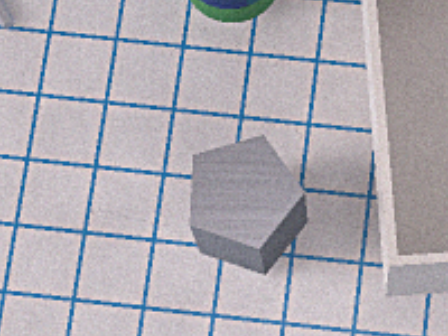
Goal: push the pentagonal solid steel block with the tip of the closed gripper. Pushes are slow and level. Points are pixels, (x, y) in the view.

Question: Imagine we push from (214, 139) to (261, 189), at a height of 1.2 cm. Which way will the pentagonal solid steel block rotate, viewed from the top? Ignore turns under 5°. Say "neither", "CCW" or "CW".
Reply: CW
